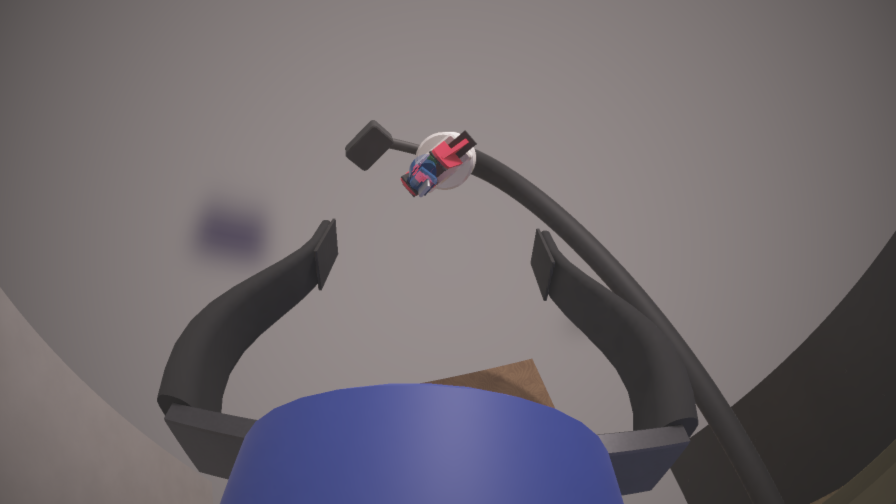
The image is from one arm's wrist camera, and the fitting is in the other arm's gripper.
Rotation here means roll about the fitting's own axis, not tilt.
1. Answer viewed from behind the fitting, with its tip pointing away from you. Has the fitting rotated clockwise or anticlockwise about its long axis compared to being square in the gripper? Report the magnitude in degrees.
8.2° clockwise
